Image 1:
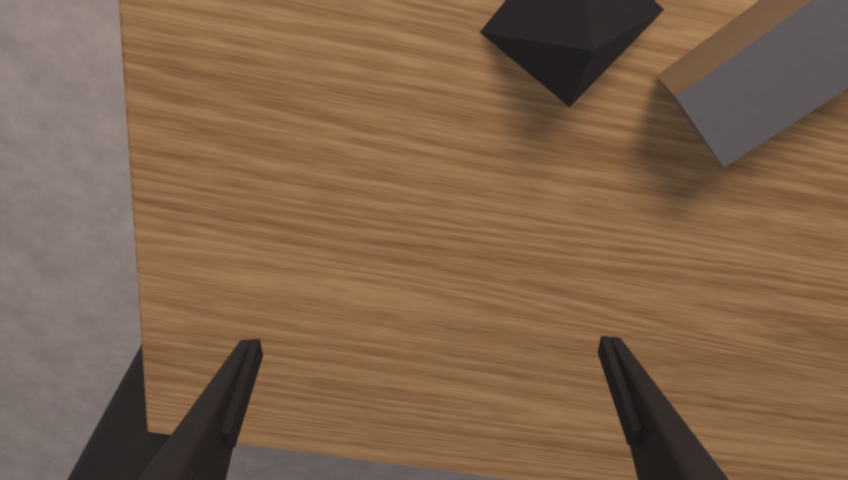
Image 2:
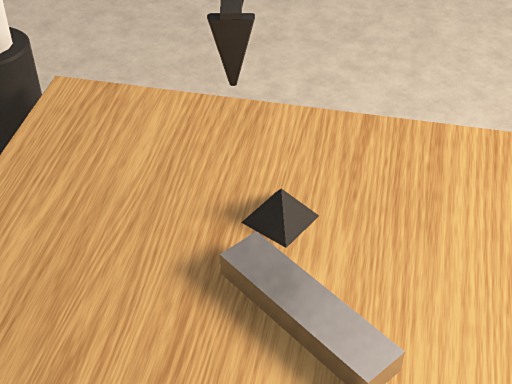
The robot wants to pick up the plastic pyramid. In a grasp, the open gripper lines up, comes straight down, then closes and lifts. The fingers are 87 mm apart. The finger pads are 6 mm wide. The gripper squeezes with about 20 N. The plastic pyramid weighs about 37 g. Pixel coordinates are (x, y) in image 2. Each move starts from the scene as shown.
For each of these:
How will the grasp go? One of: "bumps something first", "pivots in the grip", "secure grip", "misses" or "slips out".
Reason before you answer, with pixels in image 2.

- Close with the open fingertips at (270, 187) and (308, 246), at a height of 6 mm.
Way in: clear.
The fingers overlap it by 31 mm from their tips.
They meet a corner or a slope.
That's too steep for friction to hold.
Answer: slips out

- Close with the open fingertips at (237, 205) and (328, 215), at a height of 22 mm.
Way in: clear.
The fingers overlap it by 12 mm from their tips.
They meet a corner or a slope.
That's too steep for friction to hold.
Answer: slips out
